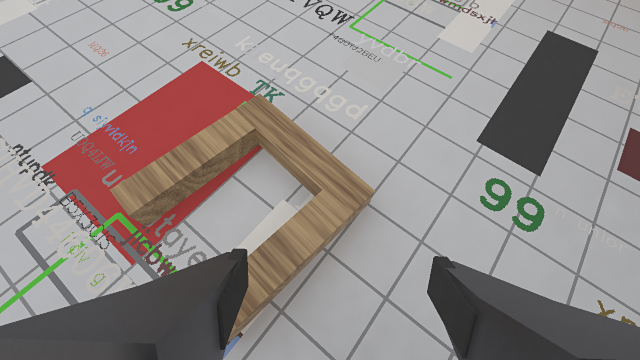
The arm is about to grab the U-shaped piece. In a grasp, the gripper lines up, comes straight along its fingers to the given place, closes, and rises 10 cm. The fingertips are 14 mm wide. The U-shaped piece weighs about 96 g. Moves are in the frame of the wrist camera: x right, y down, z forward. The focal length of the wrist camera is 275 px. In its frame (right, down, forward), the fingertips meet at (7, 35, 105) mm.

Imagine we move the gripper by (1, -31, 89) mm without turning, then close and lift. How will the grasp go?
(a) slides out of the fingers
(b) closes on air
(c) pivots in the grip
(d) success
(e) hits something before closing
d

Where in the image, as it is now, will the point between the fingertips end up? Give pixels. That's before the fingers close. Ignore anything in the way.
(332, 185)

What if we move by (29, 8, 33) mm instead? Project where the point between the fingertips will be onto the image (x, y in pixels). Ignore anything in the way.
(392, 264)

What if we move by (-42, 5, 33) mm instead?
(249, 259)

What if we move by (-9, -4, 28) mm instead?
(316, 243)

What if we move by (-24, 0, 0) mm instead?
(275, 271)

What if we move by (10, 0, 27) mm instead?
(357, 252)

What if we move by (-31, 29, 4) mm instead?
(259, 340)
